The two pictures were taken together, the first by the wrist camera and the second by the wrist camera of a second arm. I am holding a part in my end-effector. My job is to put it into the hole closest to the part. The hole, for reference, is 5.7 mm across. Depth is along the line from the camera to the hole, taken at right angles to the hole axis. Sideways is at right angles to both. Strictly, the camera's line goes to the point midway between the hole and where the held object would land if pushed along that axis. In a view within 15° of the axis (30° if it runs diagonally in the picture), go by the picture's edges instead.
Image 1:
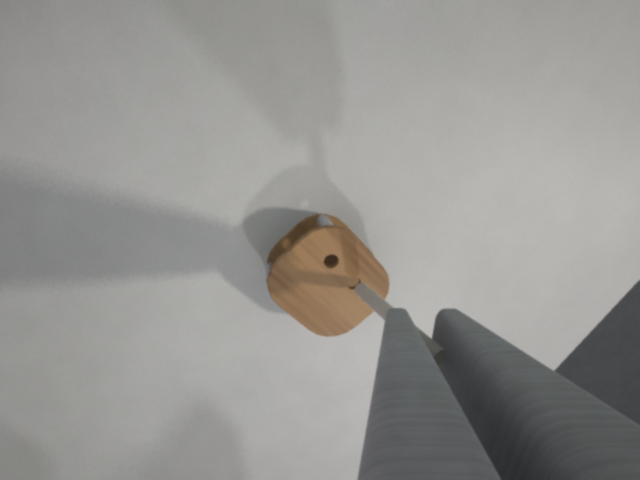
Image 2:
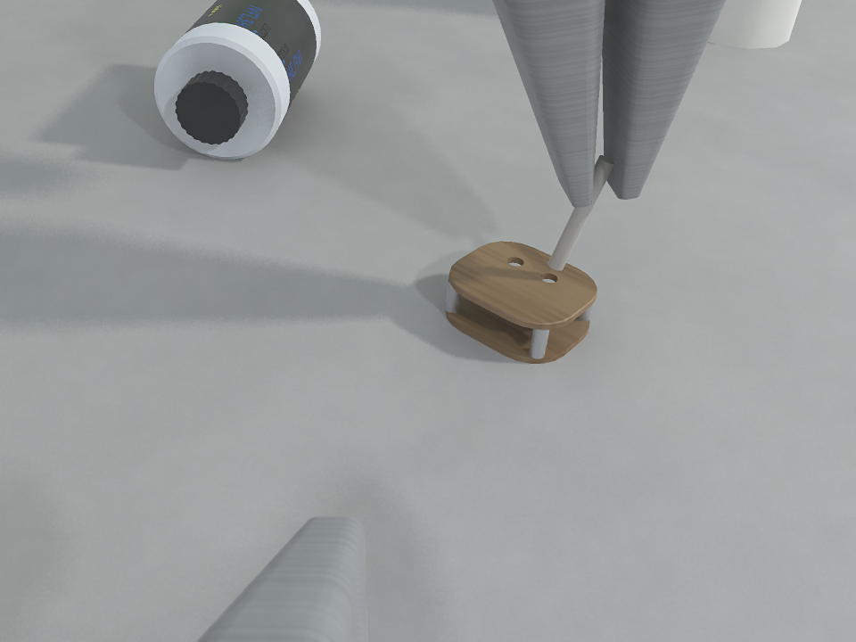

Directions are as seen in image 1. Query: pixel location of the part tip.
[360, 288]
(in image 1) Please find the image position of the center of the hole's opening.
[353, 283]
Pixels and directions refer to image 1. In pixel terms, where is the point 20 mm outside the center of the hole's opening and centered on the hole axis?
[370, 313]
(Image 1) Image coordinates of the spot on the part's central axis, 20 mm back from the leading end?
[394, 318]
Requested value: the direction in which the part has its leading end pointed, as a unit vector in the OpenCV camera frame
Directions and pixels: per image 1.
[-0.42, -0.33, 0.84]
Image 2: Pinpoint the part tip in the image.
[555, 266]
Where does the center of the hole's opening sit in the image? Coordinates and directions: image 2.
[549, 277]
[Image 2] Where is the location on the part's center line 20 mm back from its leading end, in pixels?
[580, 213]
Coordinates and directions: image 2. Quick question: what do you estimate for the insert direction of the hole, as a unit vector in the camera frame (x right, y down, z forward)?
[-0.08, 0.80, 0.60]
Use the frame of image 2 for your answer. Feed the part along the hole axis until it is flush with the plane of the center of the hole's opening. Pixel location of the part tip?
[552, 277]
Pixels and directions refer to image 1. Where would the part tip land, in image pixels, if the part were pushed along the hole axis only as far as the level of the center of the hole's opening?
[357, 282]
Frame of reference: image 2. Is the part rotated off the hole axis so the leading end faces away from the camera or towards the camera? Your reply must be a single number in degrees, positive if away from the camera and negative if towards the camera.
-6
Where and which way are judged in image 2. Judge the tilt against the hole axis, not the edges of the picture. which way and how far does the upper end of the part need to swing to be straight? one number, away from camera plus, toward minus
-6°
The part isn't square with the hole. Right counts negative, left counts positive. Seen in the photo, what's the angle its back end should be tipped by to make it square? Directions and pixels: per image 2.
13°
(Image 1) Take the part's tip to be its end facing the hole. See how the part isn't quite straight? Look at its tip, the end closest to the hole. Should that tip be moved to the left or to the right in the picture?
Right
